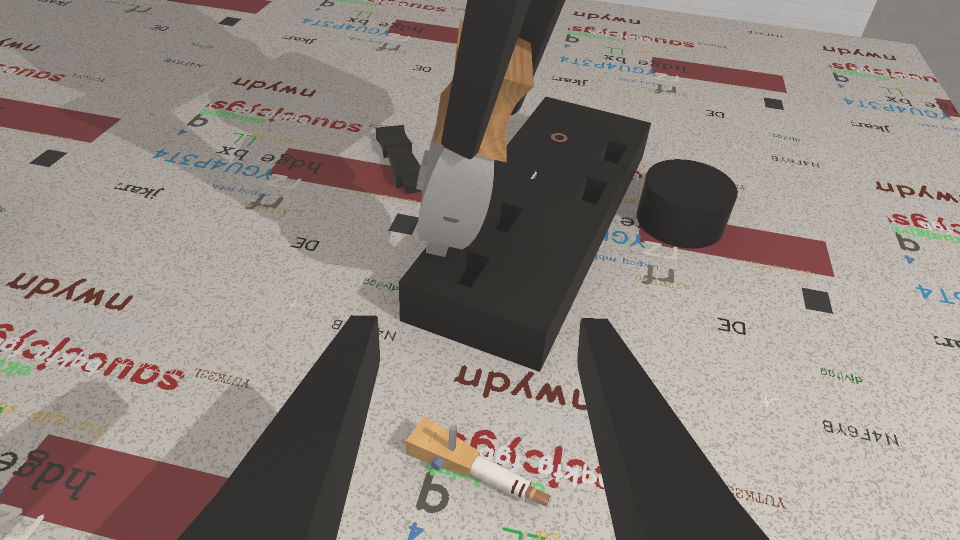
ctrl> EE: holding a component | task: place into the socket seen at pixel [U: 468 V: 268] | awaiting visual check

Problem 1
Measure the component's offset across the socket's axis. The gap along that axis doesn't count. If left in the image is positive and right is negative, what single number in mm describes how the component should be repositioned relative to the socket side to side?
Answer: -12.5 mm
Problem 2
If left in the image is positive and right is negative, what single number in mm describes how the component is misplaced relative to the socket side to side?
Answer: +12.5 mm
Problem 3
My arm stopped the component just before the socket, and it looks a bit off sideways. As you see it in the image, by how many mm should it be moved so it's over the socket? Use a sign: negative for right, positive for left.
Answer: -12.5 mm
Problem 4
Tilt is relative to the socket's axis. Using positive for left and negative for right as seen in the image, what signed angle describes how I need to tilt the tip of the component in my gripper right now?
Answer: -12°
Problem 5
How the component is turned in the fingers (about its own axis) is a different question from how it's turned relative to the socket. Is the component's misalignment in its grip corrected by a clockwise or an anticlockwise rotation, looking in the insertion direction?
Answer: Clockwise
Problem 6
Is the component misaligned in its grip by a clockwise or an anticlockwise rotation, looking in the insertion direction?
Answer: Anticlockwise
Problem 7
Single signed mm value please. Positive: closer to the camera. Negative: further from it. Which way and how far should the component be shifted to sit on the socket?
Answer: 8.0
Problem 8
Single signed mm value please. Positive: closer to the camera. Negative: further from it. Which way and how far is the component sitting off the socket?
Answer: -8.0
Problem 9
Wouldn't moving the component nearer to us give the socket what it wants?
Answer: Yes
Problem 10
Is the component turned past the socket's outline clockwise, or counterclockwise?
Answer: counterclockwise
